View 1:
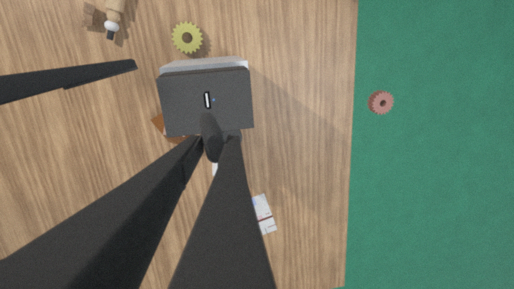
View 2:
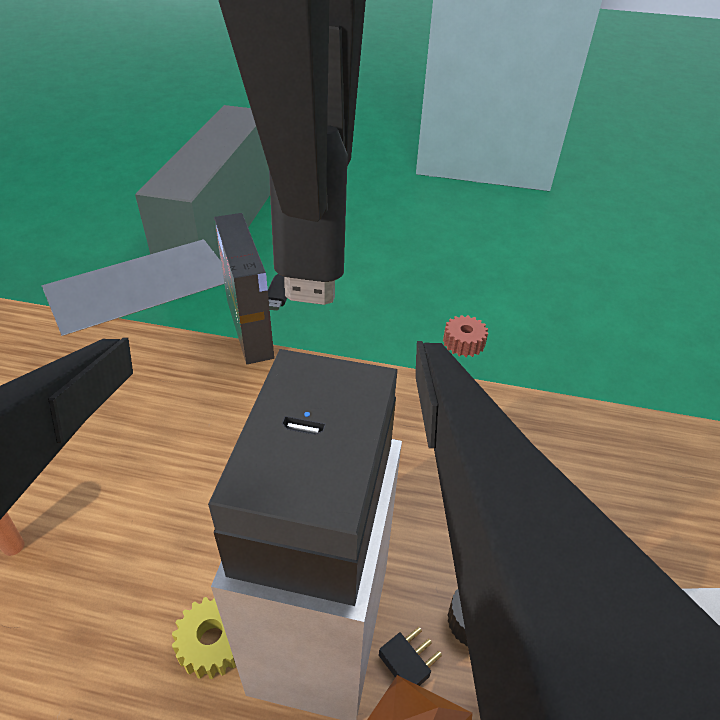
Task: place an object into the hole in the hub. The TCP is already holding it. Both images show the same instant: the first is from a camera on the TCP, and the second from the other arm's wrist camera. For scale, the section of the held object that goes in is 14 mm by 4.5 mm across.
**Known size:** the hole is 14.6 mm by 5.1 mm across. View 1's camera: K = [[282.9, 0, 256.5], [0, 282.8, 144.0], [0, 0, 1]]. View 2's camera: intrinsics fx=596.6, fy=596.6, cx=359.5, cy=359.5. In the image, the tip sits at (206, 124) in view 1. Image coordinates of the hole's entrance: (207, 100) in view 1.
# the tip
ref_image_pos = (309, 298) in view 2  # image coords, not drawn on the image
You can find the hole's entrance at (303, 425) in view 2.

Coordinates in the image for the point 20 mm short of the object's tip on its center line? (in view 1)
(210, 133)
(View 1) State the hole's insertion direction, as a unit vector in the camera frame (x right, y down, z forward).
[-0.15, -0.33, 0.93]
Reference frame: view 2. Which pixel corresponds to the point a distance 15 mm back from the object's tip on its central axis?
(308, 251)
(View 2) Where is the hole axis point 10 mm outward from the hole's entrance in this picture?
(301, 407)
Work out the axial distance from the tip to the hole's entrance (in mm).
58
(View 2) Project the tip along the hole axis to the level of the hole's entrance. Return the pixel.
(314, 428)
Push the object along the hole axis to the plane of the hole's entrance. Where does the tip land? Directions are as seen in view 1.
(207, 105)
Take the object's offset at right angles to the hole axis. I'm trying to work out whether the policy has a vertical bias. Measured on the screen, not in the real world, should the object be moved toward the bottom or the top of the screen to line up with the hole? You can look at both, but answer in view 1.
Top
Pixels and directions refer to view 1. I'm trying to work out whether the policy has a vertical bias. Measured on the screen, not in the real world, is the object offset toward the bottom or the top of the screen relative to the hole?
Bottom
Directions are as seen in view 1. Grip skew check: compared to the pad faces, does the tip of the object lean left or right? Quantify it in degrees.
16° left
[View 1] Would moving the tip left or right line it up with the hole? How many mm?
0 mm
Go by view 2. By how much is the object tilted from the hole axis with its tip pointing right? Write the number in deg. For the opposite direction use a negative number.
-2
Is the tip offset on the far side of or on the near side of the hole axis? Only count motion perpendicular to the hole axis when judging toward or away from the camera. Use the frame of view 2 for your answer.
Near side
